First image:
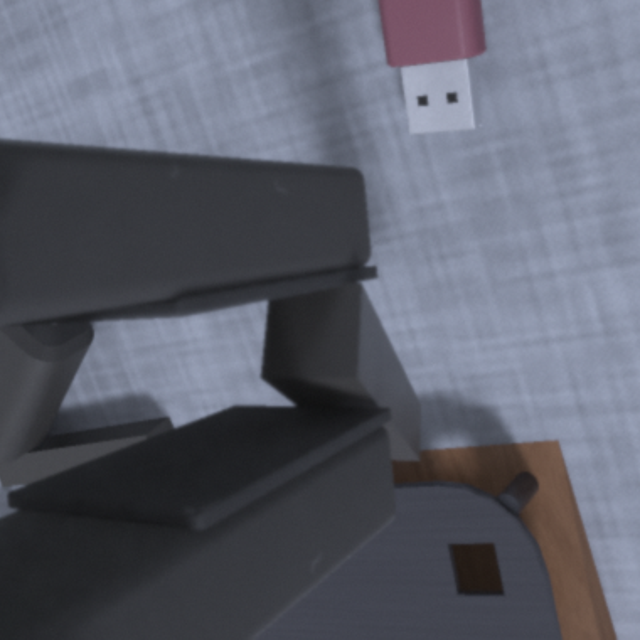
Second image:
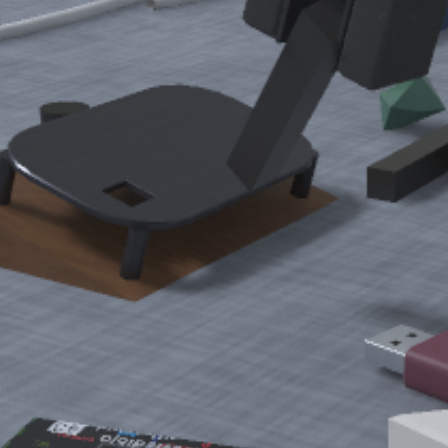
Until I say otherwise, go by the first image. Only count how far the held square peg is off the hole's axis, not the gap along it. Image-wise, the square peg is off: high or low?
High
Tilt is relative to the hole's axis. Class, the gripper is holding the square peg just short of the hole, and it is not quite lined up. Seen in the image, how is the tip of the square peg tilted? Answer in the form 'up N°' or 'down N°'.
down 26°
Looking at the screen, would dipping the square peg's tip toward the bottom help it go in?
No
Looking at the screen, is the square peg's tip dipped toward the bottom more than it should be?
Yes
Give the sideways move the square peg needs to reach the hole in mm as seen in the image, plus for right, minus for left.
+6 mm
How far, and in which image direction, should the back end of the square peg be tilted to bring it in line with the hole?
17° to the left
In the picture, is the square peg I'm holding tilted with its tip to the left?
Yes
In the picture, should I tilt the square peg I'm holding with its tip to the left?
No
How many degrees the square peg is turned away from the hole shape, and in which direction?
6° clockwise
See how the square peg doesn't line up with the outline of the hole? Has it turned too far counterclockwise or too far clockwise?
clockwise
